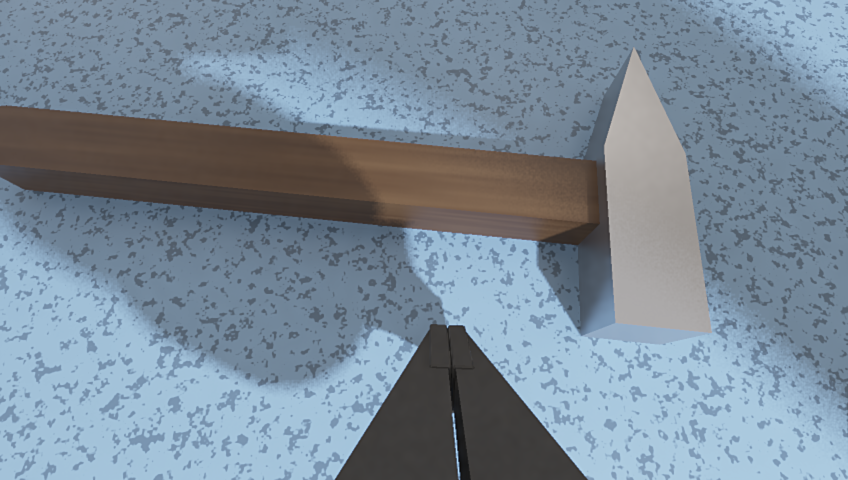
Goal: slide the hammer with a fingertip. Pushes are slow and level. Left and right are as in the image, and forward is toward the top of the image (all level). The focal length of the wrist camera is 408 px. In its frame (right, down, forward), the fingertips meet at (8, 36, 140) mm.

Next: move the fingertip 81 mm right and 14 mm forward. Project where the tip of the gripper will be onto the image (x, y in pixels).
(672, 303)

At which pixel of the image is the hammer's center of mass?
(586, 208)

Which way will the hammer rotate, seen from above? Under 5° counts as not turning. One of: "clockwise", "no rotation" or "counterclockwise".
counterclockwise

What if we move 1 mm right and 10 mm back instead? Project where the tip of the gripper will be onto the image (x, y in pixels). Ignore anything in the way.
(448, 373)

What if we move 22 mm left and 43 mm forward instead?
(386, 228)

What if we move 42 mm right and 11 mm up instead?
(580, 339)
